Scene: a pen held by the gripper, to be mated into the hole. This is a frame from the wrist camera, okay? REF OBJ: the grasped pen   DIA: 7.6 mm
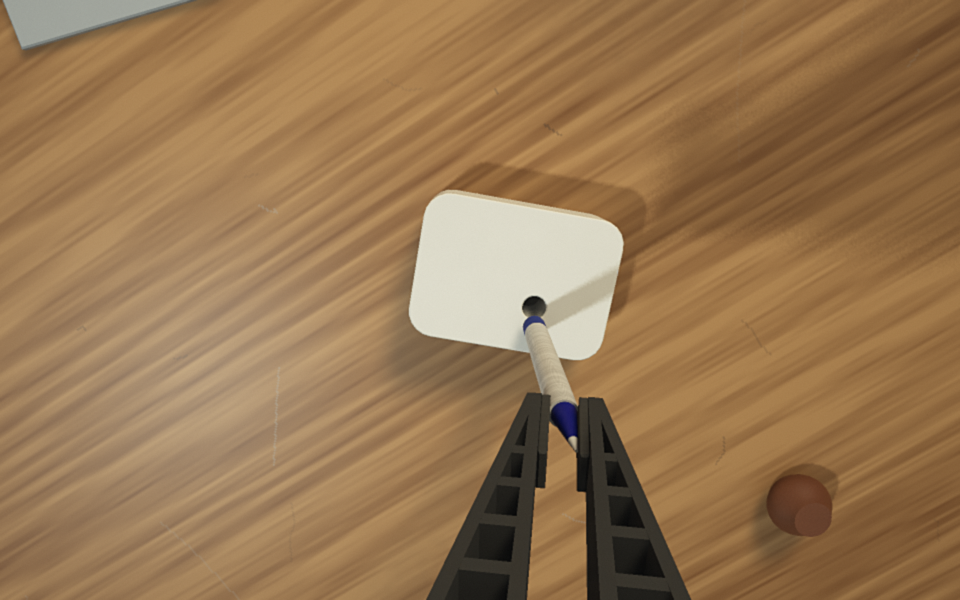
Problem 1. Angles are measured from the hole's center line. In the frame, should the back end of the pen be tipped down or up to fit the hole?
up
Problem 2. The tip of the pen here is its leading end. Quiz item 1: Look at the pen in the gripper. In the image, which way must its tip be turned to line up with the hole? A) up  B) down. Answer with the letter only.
B
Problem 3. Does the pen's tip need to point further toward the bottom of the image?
Yes
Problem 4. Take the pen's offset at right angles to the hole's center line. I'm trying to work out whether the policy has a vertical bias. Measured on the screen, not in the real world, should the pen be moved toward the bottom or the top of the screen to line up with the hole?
Top
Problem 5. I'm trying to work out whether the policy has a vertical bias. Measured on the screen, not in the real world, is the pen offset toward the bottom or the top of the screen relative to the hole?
Bottom
